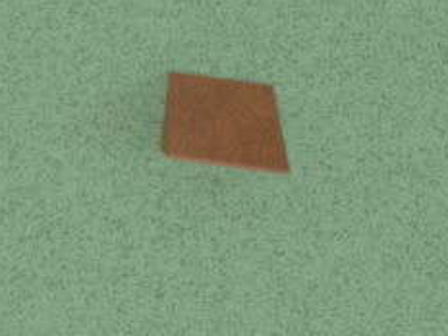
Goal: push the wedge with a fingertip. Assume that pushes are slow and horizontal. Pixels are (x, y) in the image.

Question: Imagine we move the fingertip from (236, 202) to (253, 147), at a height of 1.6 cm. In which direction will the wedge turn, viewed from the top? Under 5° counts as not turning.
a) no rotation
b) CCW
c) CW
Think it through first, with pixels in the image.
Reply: In the image, it goes mostly up.
The center of mass is at (220, 130).
The push's line passes right of the center of mass.
Pushing up, right of the center of mass, turns it counterclockwise.
Answer: b
